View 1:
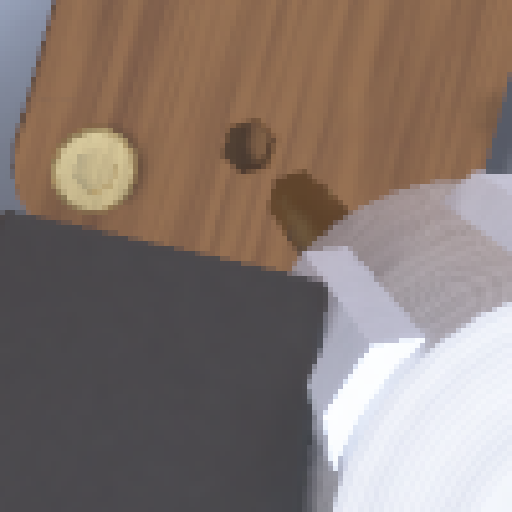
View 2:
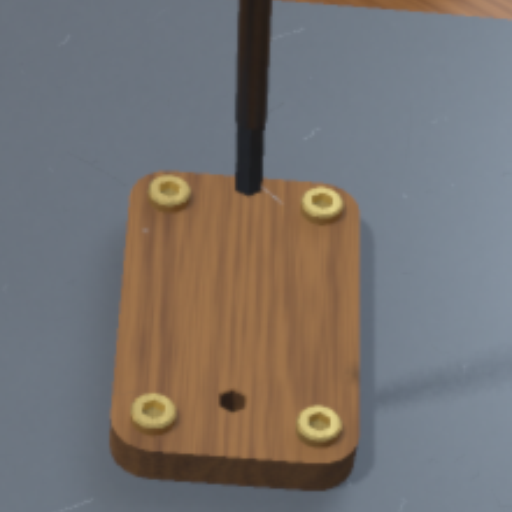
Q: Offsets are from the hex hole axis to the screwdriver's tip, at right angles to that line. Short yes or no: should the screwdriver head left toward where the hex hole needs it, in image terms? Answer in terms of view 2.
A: No
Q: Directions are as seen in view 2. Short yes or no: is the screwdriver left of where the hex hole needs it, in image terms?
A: Yes
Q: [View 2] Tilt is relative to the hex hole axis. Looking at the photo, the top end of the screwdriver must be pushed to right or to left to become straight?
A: right
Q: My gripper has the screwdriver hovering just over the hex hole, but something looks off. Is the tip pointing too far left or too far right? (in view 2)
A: Too far right.
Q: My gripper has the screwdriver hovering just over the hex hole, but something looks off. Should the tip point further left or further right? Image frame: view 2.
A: Further left.
